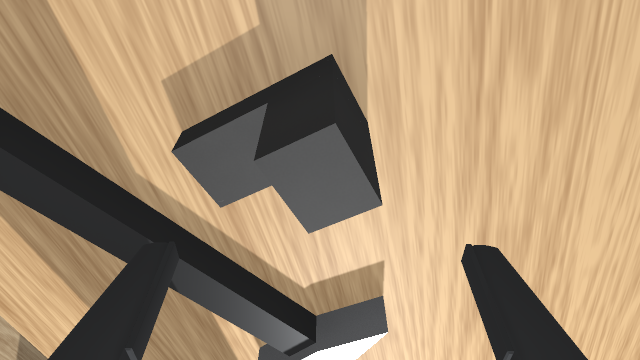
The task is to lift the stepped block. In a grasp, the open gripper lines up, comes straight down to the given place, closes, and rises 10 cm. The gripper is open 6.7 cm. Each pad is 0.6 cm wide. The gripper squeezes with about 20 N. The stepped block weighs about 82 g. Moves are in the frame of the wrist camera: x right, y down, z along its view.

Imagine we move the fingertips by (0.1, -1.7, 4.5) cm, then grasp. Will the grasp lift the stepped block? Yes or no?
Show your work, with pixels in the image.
Open fingertips: (226, 178) and (421, 179)
Their height above the table: 5.3 cm
Way in: clear.
The fingers overlap it by 0.6 cm from their tips.
Width at the pads: 3.5 cm
Once gripped, the pads press on it about 25° from head-on.
Weight: about 82 g
Center of mass: (292, 142), 1.3 cm horizontally from the middle of where it's gripped
The pads can hold that.
Answer: Yes

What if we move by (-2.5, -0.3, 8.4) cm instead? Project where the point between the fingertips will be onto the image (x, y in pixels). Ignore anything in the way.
(263, 211)

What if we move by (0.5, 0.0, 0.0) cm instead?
(341, 250)
